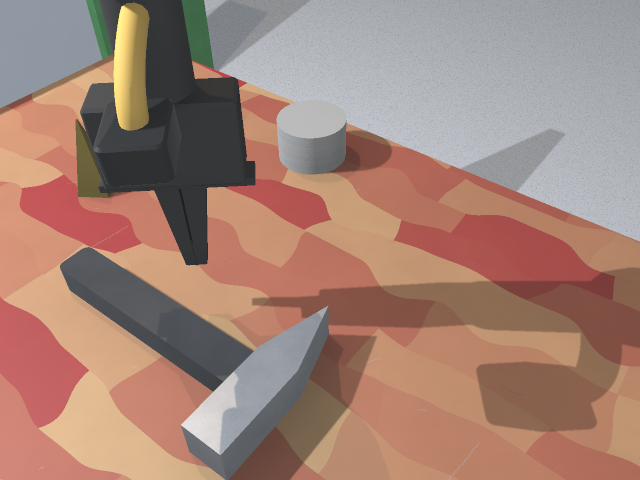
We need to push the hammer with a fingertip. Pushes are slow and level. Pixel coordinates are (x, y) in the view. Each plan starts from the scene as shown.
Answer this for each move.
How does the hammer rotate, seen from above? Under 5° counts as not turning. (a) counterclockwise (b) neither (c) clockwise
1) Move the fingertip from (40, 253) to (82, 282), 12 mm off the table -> b
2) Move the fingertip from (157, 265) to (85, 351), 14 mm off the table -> a
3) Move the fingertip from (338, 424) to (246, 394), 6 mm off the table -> b
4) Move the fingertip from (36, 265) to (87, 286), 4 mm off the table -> b
